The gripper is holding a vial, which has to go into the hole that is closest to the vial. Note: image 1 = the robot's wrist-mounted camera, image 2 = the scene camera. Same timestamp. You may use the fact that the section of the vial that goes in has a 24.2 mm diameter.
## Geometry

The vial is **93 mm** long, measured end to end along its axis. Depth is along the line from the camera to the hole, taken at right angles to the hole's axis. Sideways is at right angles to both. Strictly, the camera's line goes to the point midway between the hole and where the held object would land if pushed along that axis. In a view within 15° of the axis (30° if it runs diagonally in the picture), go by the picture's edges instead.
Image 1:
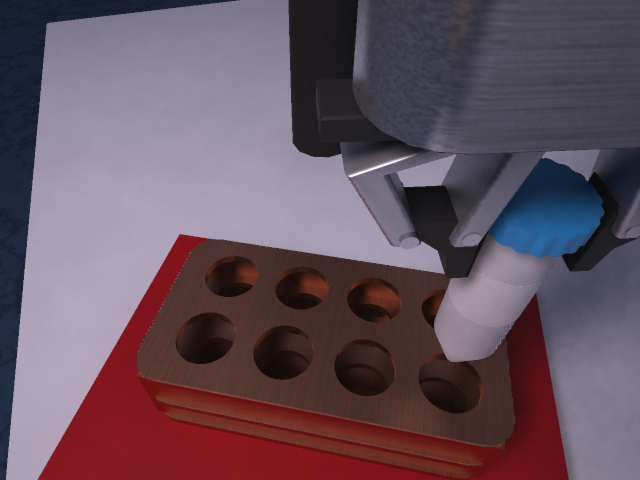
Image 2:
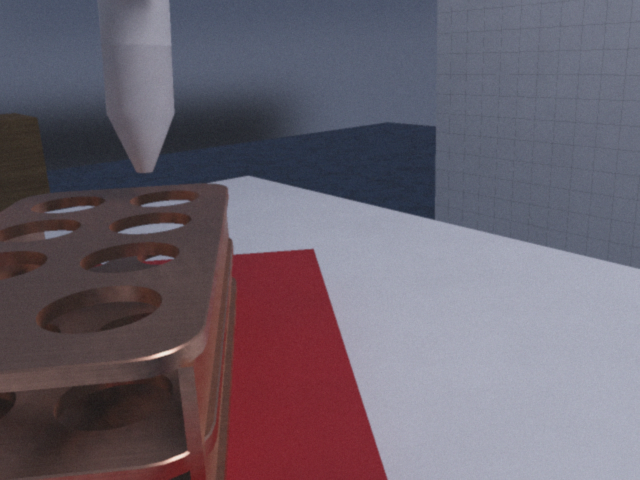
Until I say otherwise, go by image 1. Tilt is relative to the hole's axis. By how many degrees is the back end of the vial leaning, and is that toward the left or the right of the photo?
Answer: 1.6°, toward the right.
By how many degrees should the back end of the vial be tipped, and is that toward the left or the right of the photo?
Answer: 1.6°, toward the left.
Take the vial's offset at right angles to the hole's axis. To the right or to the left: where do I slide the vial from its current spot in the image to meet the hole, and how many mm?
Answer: To the right, 3.6 mm
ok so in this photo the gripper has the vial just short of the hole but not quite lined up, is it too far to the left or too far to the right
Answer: too far to the left
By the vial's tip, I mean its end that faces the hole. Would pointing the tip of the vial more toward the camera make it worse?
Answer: No
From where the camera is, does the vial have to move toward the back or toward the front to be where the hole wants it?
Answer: front
